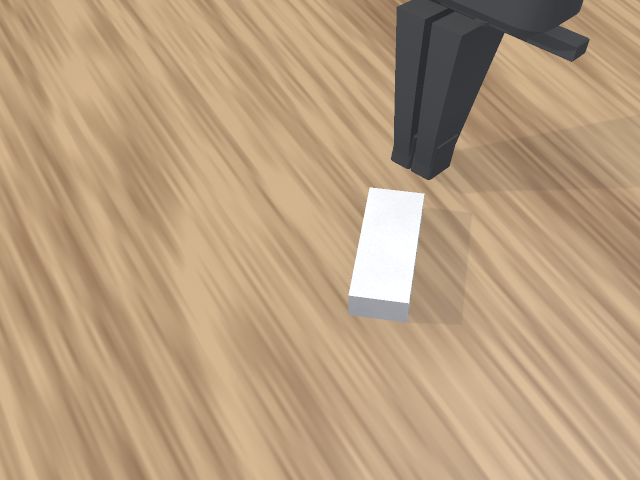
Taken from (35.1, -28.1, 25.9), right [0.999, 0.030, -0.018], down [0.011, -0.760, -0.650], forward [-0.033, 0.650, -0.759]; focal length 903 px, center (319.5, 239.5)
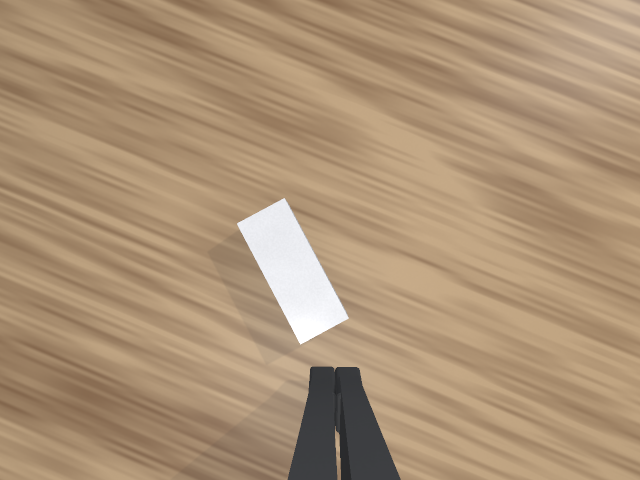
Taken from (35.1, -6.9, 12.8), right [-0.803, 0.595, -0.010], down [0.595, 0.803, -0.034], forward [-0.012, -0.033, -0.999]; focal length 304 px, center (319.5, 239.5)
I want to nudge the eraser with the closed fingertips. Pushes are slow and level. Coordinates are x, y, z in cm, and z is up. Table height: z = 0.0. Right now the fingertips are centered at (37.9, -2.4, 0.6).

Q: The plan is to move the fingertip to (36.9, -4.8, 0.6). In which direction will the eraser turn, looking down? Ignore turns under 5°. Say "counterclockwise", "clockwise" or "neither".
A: neither

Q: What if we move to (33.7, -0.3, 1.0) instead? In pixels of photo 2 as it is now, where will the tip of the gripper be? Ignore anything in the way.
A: (455, 365)

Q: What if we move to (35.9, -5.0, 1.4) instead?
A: (334, 302)

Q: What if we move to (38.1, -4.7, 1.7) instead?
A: (291, 347)

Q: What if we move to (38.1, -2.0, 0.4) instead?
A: (336, 392)
